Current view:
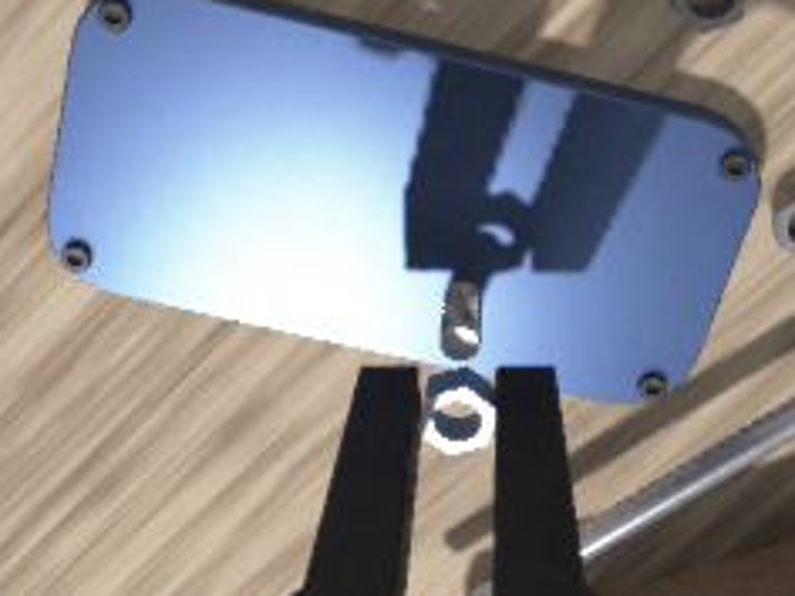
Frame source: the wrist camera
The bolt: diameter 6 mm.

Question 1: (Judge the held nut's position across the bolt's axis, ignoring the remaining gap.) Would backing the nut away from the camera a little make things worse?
Yes
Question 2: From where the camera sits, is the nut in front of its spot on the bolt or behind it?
behind
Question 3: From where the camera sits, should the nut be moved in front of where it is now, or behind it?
in front
